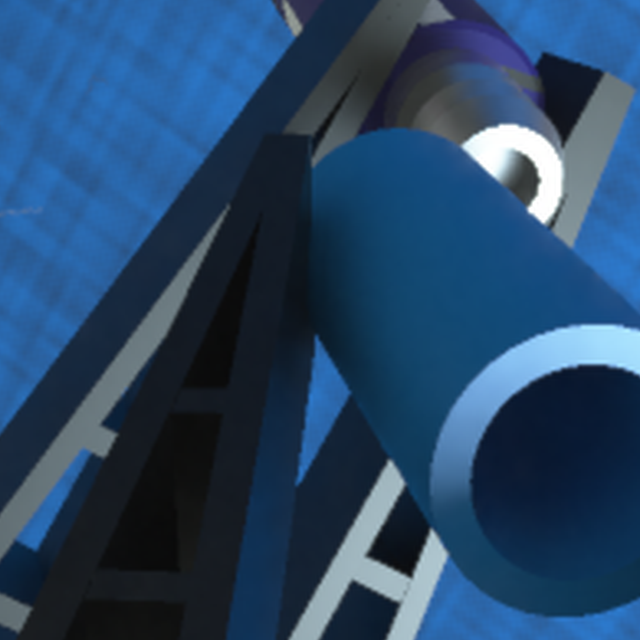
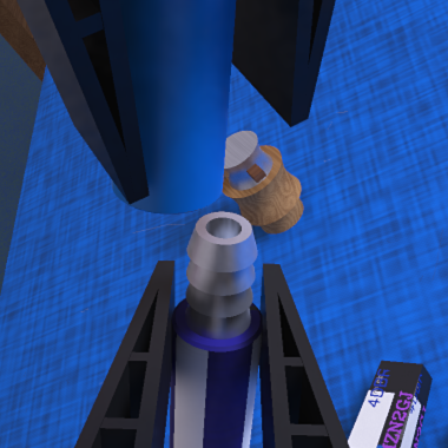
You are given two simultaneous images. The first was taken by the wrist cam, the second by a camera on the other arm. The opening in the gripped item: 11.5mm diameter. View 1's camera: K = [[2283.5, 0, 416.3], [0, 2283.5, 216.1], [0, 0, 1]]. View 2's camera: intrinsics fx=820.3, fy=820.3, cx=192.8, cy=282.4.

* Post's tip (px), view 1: [503, 183]
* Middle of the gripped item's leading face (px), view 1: [393, 239]
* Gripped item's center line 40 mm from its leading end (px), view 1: [564, 451]
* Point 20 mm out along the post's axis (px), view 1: [573, 276]
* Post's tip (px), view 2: [223, 227]
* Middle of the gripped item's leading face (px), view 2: [167, 186]
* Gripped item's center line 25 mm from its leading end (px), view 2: [172, 7]
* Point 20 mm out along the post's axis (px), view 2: [231, 109]
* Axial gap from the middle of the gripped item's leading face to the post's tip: 10.4 mm
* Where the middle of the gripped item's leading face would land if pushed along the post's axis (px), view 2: [166, 246]
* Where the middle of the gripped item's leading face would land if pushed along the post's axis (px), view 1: [367, 193]
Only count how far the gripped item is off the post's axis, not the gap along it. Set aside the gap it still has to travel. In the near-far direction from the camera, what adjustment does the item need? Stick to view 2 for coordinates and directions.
Move it farther from the camera.
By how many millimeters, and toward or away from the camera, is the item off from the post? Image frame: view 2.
5.3 mm toward the camera.
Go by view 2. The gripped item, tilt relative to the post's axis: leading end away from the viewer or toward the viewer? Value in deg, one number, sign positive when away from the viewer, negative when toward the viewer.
-4
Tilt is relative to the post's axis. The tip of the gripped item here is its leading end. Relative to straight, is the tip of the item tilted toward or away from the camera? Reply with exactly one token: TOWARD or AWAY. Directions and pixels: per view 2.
TOWARD
